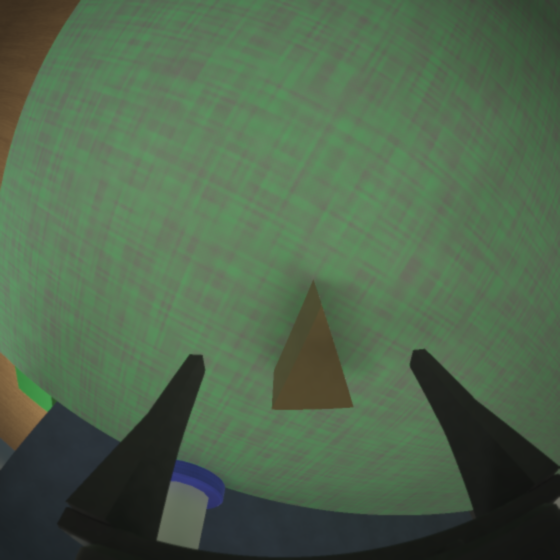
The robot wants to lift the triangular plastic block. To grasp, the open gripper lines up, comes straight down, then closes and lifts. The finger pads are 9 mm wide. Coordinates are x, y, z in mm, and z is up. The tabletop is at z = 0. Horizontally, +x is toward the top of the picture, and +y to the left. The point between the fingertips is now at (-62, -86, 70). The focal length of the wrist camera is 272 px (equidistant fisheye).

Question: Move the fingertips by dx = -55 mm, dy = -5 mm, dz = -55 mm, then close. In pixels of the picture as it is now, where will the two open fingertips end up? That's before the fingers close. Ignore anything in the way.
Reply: (242, 382) and (368, 379)

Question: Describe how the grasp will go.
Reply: It's held firmly, and lifts cleanly.

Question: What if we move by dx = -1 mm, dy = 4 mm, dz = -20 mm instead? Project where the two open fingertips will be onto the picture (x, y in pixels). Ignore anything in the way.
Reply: (207, 339) and (388, 336)

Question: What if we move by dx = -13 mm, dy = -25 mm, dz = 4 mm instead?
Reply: (264, 394) and (452, 378)

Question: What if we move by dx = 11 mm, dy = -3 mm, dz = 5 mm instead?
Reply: (204, 345) and (427, 339)

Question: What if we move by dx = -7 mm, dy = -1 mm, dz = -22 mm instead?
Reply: (218, 349) and (392, 345)
